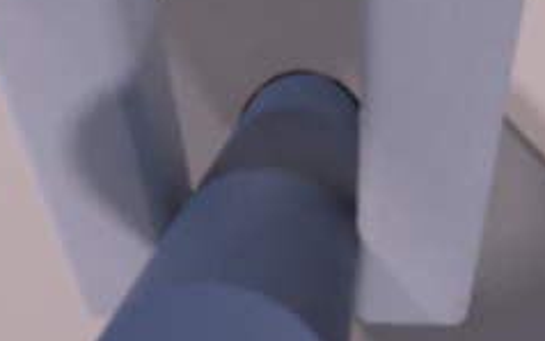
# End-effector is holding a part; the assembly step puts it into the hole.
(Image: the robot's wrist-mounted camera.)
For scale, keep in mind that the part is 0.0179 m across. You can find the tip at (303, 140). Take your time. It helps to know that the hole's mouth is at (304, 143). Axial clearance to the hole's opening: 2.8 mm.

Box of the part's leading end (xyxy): [242, 74, 364, 203]
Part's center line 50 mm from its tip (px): (275, 225)
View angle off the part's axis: 10 degrees
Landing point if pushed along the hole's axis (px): (304, 137)
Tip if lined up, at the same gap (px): (303, 147)
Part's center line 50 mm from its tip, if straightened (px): (277, 225)

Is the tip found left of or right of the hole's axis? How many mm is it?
0.0 mm

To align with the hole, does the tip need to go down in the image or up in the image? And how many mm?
Down, 0.9 mm

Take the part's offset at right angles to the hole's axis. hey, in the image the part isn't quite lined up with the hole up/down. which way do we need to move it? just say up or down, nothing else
down

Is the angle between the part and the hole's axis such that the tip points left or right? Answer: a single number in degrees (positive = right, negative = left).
0
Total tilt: 0 degrees
